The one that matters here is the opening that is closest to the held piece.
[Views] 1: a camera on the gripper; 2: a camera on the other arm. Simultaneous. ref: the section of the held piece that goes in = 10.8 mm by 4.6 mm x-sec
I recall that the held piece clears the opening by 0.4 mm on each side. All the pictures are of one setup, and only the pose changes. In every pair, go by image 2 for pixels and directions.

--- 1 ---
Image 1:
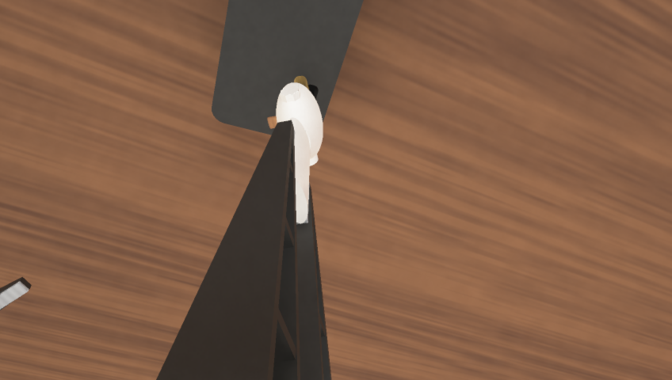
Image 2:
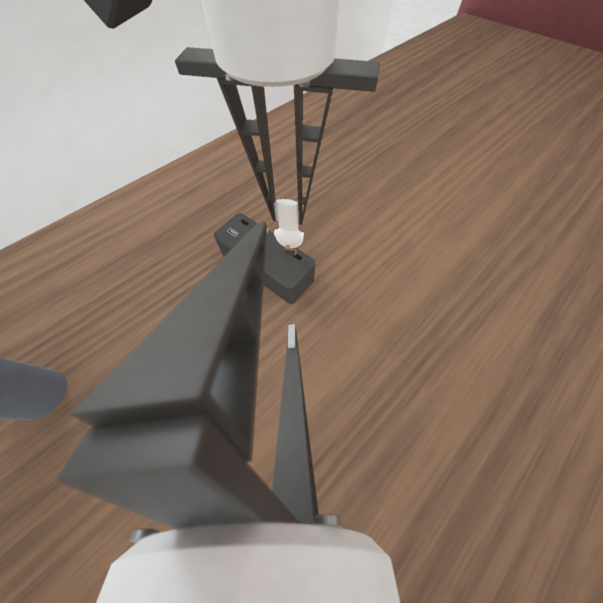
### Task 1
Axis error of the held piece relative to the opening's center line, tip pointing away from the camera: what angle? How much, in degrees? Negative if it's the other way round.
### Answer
0
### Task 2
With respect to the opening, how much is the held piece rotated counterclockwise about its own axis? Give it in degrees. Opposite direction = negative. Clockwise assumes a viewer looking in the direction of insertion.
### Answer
+28
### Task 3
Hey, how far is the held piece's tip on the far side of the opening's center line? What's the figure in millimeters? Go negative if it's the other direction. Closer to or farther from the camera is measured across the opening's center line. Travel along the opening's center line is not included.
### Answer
+0.8
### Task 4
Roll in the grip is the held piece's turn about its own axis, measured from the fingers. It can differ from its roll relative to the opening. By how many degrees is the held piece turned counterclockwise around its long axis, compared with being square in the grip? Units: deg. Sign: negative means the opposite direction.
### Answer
0
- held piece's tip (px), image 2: [290, 253]
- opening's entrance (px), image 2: [297, 256]
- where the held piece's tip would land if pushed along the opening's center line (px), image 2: [290, 256]
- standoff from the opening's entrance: 4.3 mm

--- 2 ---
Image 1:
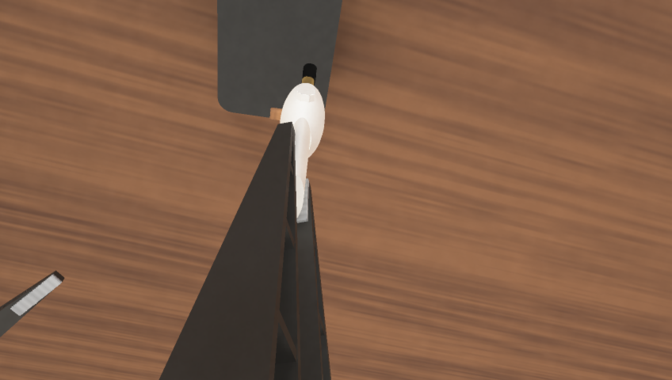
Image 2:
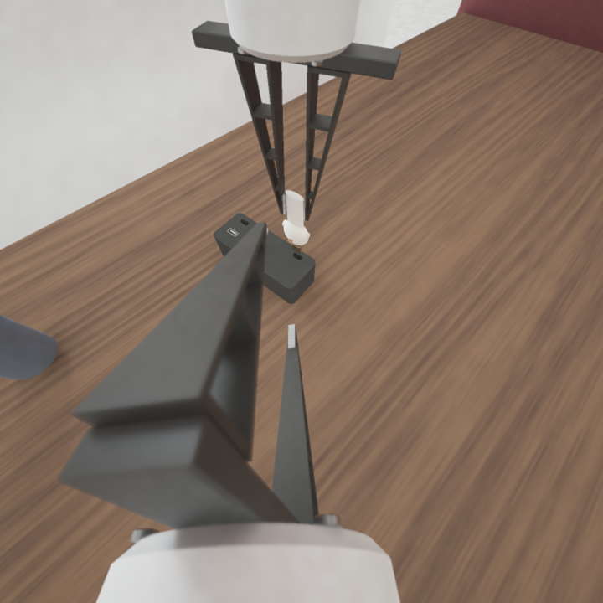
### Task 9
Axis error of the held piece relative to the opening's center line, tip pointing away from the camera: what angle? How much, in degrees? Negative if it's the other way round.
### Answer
0
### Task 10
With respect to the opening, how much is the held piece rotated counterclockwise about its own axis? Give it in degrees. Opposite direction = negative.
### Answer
0
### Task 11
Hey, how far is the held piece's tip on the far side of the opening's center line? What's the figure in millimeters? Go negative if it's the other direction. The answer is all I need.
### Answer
0.0
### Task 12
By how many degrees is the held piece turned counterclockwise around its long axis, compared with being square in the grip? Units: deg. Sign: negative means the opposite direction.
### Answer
-20
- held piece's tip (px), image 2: [296, 249]
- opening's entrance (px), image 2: [297, 256]
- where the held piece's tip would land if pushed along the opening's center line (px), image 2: [297, 256]
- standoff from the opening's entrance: 10.8 mm

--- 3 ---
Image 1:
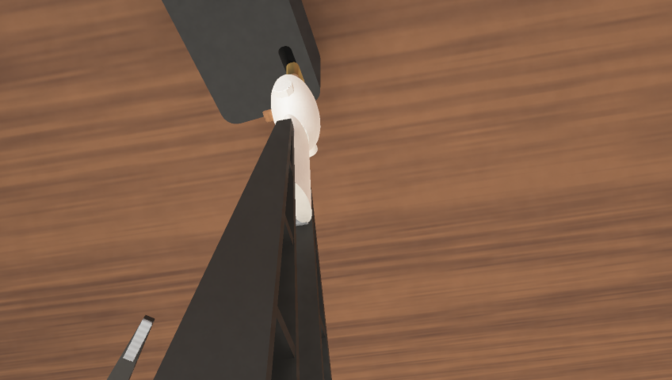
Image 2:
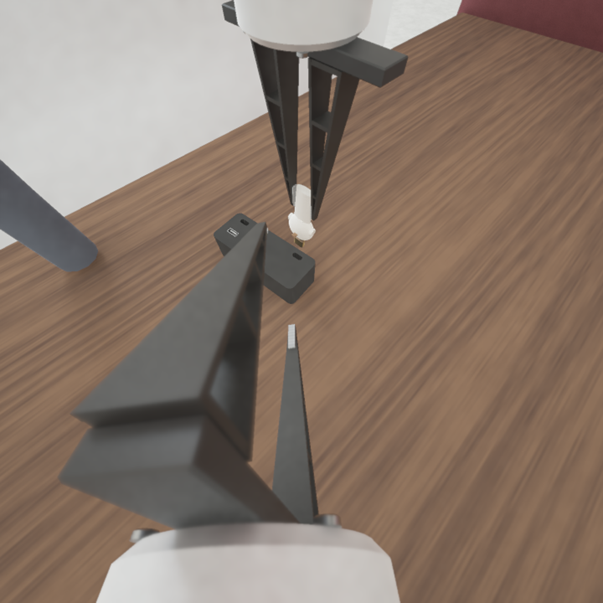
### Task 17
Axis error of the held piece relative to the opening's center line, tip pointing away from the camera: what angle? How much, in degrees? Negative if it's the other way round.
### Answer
+4
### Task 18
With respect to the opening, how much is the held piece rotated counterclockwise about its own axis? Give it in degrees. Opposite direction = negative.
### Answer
-2
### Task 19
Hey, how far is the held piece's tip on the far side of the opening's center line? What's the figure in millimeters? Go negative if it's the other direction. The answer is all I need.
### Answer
+3.0
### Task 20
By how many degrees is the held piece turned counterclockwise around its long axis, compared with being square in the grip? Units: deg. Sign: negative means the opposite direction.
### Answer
+4
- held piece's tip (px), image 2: [299, 243]
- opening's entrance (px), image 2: [297, 256]
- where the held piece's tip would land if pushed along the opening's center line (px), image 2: [299, 253]
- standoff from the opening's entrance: 16.2 mm
